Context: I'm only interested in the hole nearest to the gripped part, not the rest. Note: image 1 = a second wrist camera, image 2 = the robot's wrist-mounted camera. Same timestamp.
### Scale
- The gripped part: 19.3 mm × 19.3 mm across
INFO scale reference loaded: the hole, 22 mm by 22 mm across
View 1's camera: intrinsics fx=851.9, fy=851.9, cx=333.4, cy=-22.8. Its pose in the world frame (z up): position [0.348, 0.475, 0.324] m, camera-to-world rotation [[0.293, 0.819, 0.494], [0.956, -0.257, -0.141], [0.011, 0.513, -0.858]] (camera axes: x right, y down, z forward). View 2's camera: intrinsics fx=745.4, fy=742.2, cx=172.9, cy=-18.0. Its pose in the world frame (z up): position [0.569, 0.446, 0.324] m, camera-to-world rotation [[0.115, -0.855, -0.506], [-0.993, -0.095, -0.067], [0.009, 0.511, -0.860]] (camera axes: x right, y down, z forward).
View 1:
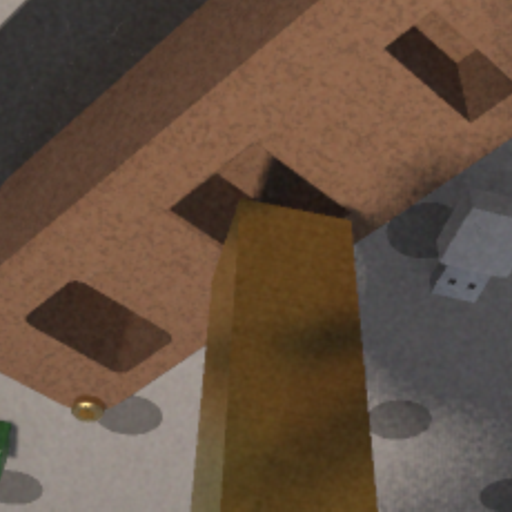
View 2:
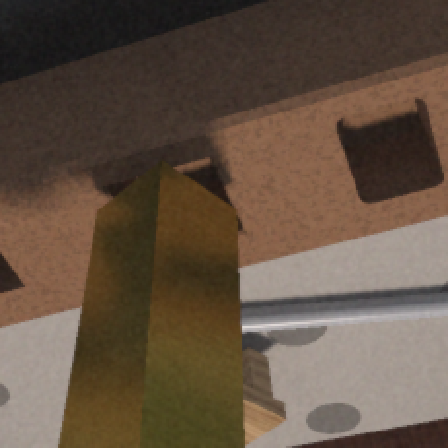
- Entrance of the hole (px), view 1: (257, 212)
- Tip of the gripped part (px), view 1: (280, 250)
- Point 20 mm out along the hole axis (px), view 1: (249, 309)
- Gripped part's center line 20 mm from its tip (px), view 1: (279, 350)
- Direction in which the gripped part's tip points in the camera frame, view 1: [-0.05, -0.48, 0.88]
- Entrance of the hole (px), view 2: (176, 210)
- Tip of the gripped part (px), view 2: (166, 209)
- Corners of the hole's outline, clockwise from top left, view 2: (105, 188), (209, 159), (244, 231), (146, 257)
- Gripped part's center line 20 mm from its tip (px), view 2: (160, 300)
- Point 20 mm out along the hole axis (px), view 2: (177, 295)
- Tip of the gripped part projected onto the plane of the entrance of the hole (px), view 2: (166, 191)
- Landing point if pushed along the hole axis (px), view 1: (281, 229)
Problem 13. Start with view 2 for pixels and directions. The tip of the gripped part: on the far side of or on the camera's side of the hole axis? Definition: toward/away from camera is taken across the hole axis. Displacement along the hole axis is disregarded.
Camera's side
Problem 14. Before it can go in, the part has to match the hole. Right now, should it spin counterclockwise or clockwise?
clockwise
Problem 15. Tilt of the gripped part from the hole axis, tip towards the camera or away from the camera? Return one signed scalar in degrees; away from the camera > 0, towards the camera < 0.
-1
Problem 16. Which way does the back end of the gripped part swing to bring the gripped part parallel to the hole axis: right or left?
Right
